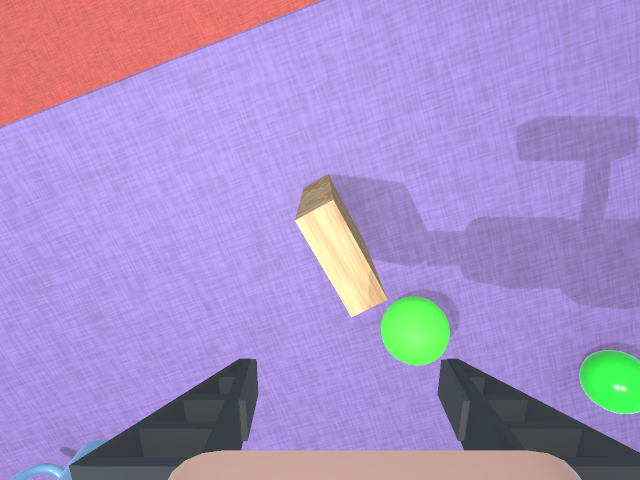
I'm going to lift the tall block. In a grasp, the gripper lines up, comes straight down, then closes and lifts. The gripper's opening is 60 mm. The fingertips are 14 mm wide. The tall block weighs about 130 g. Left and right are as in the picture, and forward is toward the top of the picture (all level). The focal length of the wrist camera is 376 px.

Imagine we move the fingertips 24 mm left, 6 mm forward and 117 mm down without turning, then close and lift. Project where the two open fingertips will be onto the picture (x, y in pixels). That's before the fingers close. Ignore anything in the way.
(248, 249) and (344, 249)

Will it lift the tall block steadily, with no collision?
No
